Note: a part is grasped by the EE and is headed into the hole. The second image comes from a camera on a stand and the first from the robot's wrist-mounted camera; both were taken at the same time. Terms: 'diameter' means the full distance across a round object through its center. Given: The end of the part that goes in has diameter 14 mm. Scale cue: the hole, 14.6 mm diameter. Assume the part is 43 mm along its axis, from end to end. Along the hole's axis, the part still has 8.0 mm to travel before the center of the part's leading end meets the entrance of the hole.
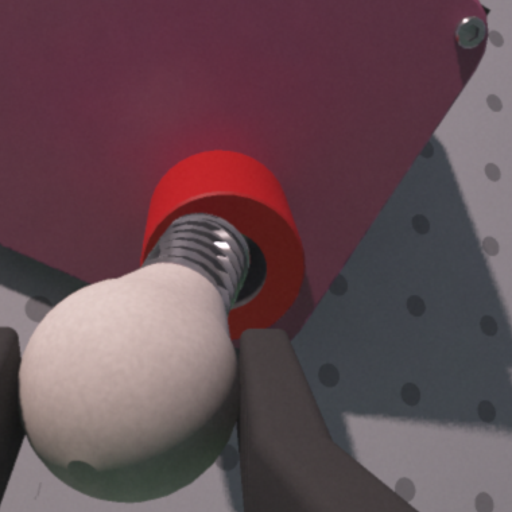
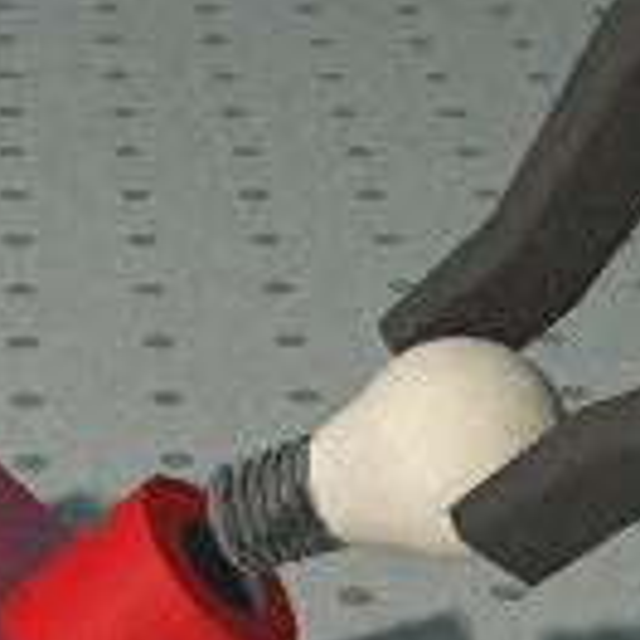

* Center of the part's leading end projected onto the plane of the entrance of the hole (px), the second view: [187, 559]
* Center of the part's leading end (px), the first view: [207, 251]
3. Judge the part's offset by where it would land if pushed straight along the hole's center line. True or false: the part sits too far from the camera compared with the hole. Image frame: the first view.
False
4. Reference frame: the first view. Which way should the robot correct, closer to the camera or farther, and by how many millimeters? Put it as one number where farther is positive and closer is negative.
+7.3 mm
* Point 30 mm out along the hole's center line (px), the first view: [231, 374]
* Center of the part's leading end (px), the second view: [236, 519]
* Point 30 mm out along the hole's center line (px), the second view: [406, 417]
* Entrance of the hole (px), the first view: [222, 271]
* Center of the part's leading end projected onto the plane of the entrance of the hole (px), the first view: [206, 231]
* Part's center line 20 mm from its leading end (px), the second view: [385, 473]
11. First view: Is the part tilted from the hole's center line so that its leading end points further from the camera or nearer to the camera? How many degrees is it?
8.4° nearer
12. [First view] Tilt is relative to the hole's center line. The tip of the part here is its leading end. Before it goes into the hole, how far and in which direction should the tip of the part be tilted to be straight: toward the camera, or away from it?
8.4° away from the camera
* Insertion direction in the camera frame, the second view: [-0.76, 0.57, 0.31]
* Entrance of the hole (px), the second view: [222, 565]
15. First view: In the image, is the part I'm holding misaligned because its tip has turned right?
Yes
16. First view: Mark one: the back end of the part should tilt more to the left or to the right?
right
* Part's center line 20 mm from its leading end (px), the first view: [160, 334]
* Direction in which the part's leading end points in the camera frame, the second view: [-0.89, 0.25, 0.37]
